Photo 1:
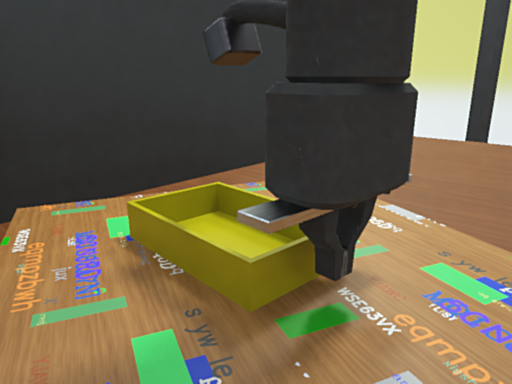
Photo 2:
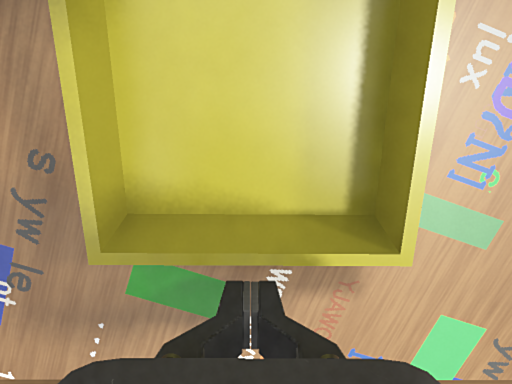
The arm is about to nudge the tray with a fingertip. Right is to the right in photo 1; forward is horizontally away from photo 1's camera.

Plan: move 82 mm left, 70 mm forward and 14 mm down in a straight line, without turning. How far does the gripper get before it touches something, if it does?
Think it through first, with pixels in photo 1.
Path of the gripper's tip: (333, 272) to (211, 246)
Height above the table: 17 mm to 2 mm
After 15 mm, a finger hits the tray at (300, 265).
Answer: About 15 mm
